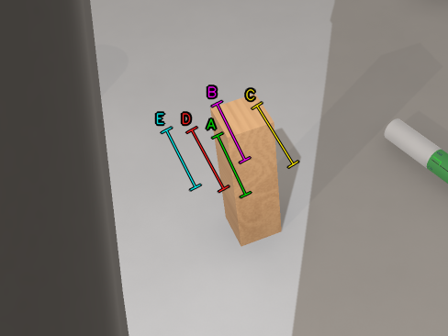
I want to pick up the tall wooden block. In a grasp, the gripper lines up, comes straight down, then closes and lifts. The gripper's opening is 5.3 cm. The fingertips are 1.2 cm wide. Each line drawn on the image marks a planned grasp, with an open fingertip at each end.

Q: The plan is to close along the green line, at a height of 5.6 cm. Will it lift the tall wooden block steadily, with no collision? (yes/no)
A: yes
